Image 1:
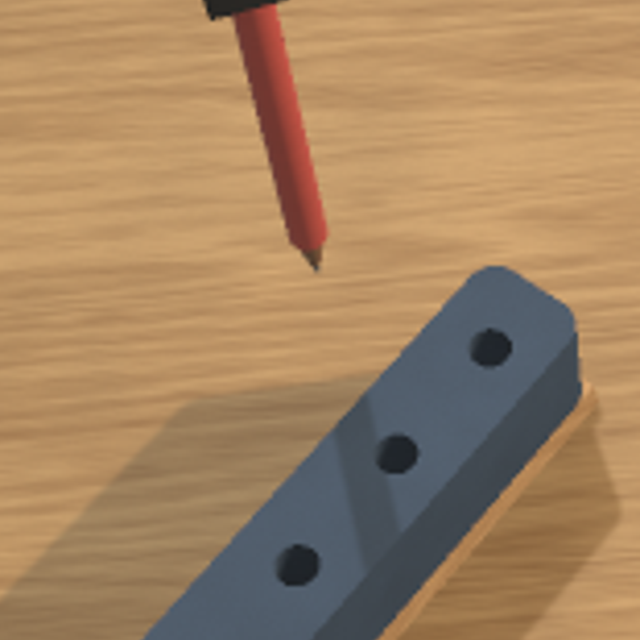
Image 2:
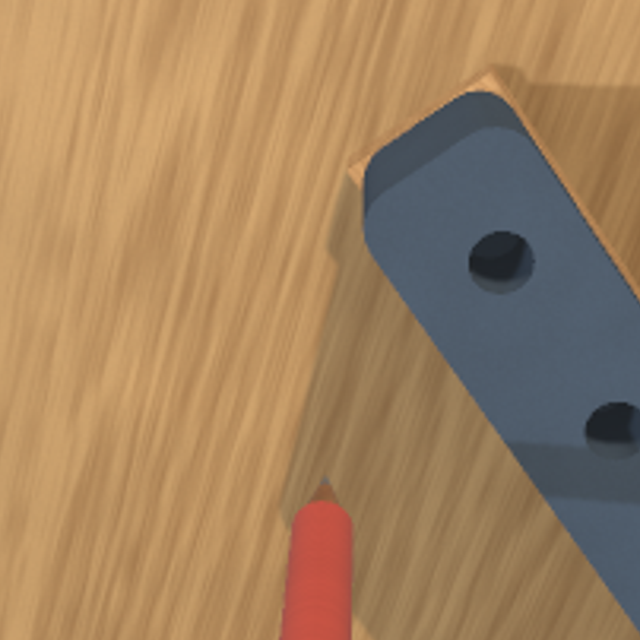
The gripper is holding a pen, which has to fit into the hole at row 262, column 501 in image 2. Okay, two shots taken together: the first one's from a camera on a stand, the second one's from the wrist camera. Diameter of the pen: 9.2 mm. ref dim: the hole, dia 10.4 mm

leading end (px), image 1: [317, 271]
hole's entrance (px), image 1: [490, 348]
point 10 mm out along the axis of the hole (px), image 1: [487, 327]
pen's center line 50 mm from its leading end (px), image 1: [289, 157]
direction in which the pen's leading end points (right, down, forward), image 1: [-0.08, 0.50, 0.86]
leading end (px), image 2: [325, 479]
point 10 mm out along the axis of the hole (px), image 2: [507, 281]
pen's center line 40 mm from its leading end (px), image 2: [317, 607]
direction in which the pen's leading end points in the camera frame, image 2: [0.08, -0.33, 0.94]
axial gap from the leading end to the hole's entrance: 10.1 mm
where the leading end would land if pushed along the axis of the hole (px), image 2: [327, 453]
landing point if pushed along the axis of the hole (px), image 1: [322, 292]
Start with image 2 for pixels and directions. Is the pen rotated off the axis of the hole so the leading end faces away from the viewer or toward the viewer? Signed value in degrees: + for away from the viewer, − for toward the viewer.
0
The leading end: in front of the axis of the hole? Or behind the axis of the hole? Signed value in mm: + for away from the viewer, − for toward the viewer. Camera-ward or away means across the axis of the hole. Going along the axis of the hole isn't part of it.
30.3
